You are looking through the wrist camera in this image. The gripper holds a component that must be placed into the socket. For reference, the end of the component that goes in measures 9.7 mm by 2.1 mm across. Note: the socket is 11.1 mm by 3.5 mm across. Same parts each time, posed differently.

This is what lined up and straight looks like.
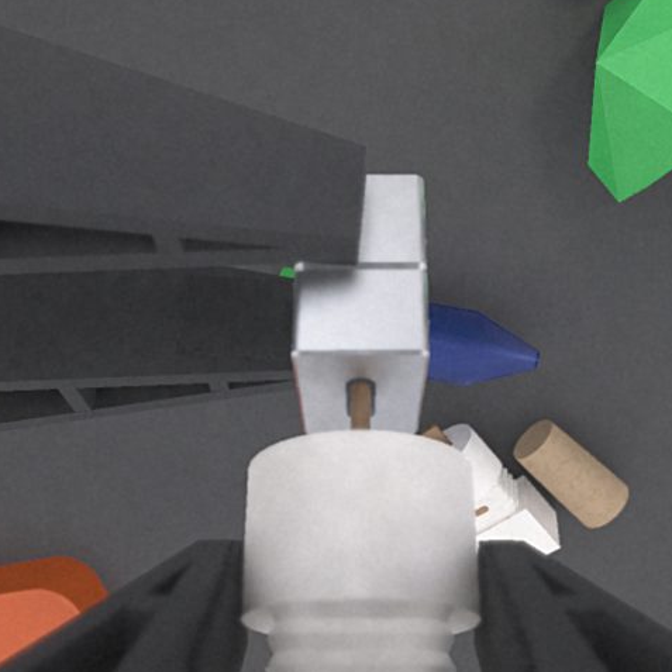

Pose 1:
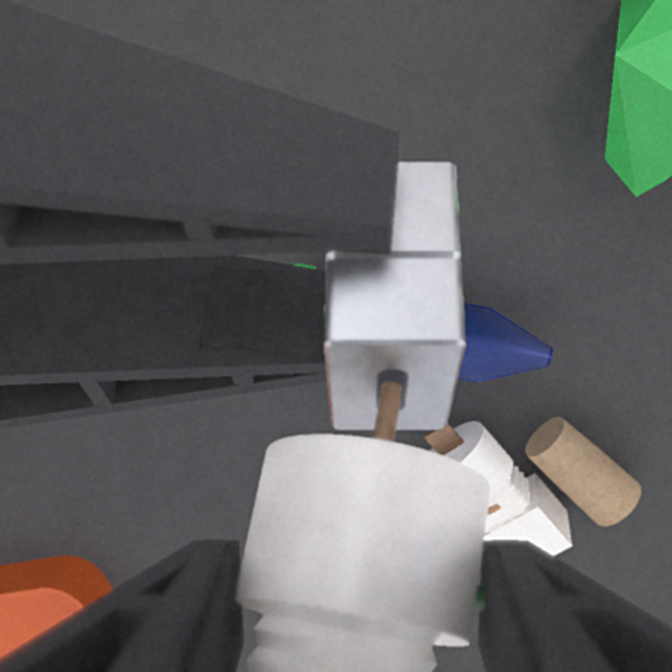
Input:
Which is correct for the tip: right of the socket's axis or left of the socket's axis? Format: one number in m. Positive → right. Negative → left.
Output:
-0.0001
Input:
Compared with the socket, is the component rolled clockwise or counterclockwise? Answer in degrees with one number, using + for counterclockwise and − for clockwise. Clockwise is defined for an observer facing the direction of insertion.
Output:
0
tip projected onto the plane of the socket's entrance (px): [391, 391]
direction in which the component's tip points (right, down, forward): [0.18, -0.95, 0.27]
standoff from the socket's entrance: 0.0007 m

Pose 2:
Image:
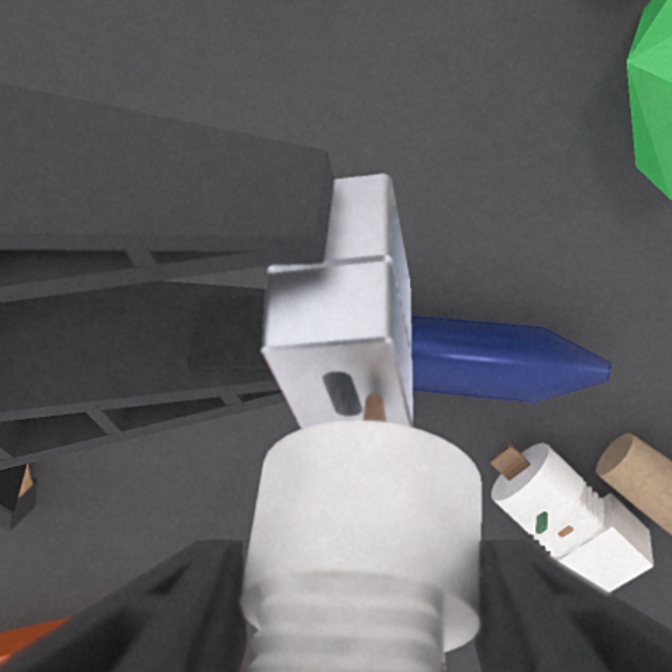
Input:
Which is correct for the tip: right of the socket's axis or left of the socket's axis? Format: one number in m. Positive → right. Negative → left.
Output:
0.0041
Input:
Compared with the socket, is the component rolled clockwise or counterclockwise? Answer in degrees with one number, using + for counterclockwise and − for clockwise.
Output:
-3
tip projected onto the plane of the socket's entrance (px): [377, 404]
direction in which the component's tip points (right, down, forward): [0.09, -0.85, 0.51]
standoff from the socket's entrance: 0.0017 m

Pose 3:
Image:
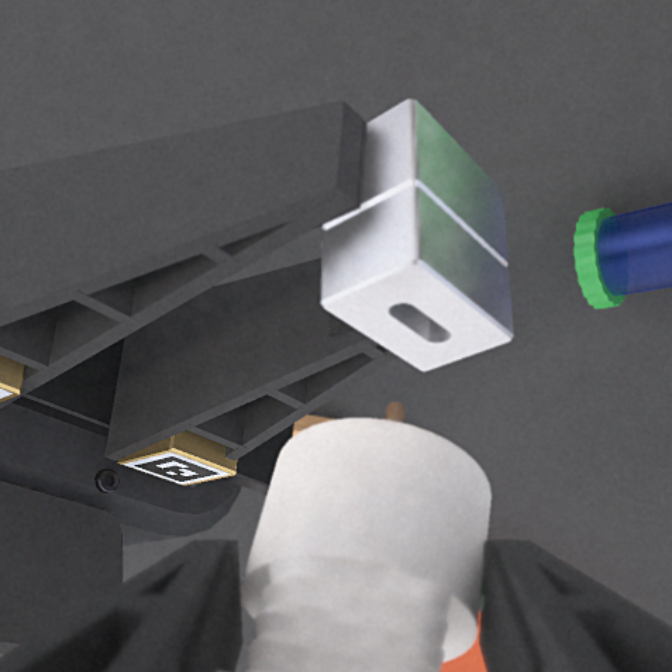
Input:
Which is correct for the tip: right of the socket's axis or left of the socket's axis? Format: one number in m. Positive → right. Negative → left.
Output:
-0.0035
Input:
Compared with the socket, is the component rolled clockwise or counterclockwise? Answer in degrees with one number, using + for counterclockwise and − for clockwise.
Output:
-39
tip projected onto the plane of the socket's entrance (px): [392, 340]
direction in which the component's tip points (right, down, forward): [0.18, -0.80, 0.57]
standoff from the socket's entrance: 0.0119 m

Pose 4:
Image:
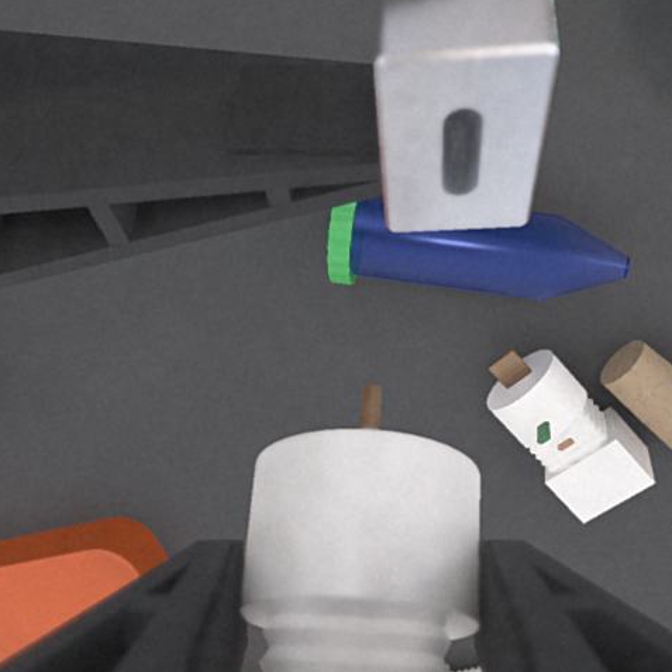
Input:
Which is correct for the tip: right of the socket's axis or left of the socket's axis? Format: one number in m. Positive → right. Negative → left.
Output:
-0.0098
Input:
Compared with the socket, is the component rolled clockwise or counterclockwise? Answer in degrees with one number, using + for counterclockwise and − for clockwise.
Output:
-4
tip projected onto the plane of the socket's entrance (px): [371, 316]
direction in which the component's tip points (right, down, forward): [0.06, -0.93, 0.37]
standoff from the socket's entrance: 0.0115 m

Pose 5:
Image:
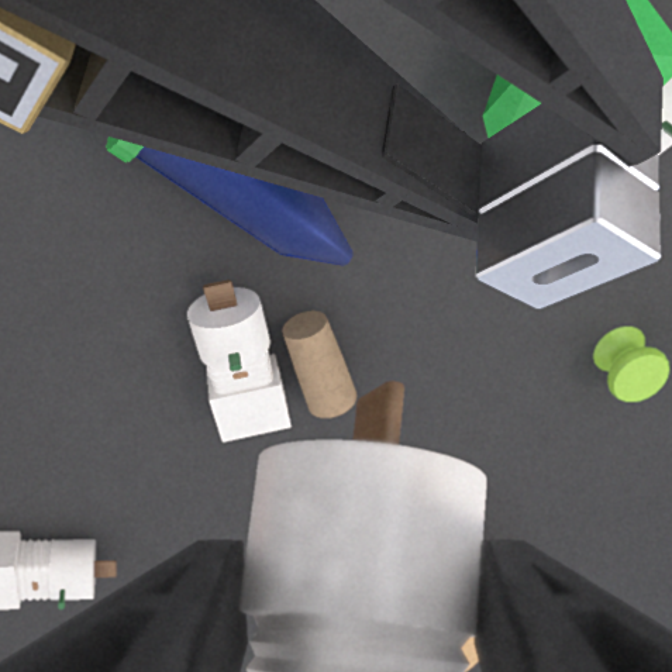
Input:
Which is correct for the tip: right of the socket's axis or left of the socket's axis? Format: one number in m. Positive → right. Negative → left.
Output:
-0.0224
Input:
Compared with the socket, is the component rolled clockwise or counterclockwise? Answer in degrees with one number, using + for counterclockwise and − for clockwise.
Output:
13
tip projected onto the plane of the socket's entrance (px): [395, 182]
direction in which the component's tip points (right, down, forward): [0.10, -0.97, 0.23]
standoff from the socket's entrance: 0.0273 m

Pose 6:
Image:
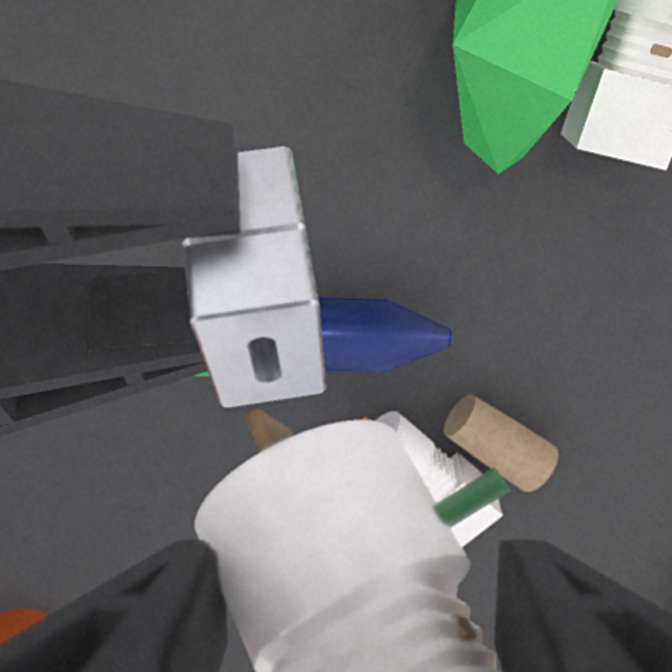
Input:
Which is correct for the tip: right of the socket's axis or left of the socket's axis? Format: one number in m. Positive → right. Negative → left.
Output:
-0.0007
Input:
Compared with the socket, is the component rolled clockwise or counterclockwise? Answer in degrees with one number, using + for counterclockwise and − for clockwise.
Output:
23
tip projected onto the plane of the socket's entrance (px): [258, 354]
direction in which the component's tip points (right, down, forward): [-0.43, -0.81, 0.39]
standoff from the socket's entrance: 0.0096 m

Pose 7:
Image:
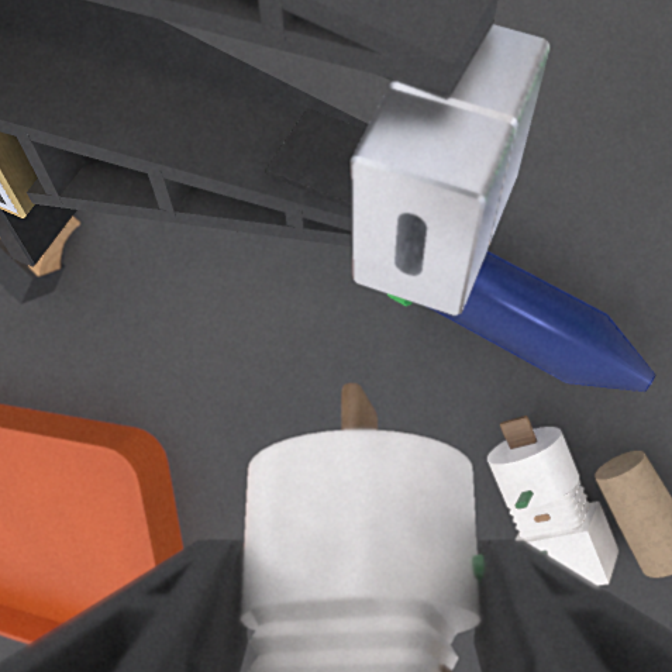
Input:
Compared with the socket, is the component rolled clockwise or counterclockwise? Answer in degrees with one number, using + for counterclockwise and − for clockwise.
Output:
15
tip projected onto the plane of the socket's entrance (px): [407, 292]
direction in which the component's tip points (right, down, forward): [0.00, -0.93, 0.36]
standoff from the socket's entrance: 0.0161 m
